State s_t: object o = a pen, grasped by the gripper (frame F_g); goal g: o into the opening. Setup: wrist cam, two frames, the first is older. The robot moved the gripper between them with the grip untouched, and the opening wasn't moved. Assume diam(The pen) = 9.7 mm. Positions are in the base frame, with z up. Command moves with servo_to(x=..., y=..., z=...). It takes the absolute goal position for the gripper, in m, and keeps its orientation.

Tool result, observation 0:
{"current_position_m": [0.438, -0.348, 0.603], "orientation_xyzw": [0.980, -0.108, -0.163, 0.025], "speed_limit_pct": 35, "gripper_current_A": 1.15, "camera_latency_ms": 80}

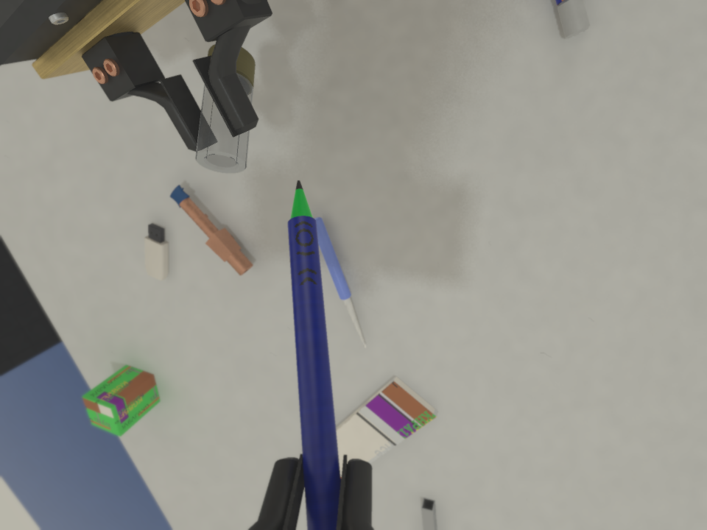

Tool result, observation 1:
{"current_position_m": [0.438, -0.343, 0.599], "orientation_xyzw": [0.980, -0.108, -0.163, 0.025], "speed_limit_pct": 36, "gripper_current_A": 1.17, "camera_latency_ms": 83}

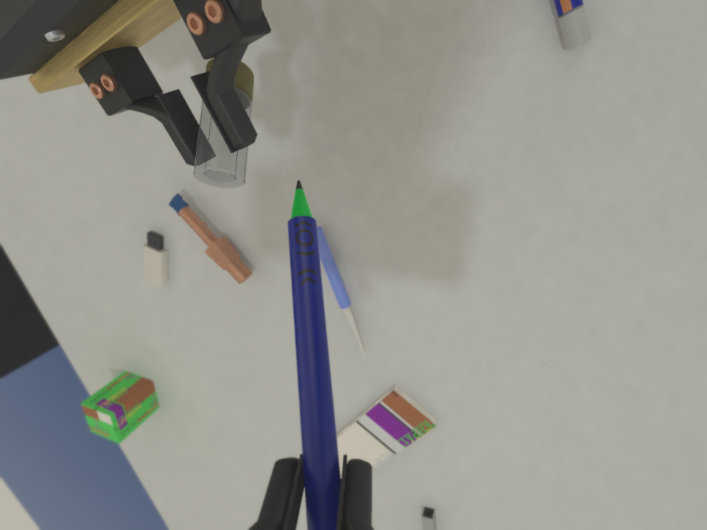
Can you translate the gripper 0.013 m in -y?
servo_to(x=0.438, y=-0.356, z=0.599)
